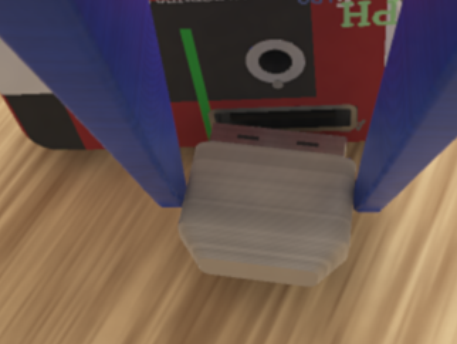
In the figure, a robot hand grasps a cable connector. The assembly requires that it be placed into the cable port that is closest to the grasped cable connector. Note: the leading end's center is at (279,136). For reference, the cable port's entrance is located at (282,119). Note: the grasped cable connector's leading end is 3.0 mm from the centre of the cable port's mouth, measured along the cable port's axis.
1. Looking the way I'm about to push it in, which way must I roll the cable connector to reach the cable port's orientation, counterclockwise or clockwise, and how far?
Counterclockwise, 6°.
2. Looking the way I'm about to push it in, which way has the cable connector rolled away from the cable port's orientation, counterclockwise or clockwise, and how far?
Clockwise, 6°.
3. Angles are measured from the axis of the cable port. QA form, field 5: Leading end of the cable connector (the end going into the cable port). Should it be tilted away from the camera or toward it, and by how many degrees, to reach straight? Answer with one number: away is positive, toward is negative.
4°
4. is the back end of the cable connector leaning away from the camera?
yes
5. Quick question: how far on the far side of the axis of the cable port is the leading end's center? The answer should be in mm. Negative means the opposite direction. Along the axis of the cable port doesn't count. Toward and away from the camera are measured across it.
1.5
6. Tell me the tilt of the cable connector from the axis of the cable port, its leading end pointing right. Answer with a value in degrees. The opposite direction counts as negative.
5
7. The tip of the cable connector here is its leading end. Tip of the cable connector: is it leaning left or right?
Right.
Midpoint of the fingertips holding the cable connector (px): (269,199)
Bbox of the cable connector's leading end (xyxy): [213, 121, 347, 150]
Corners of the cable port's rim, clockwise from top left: (213,112), (351,108), (351,126), (217,130)
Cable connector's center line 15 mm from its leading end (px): (269,200)
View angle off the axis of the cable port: 49°
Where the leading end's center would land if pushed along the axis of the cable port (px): (280,124)
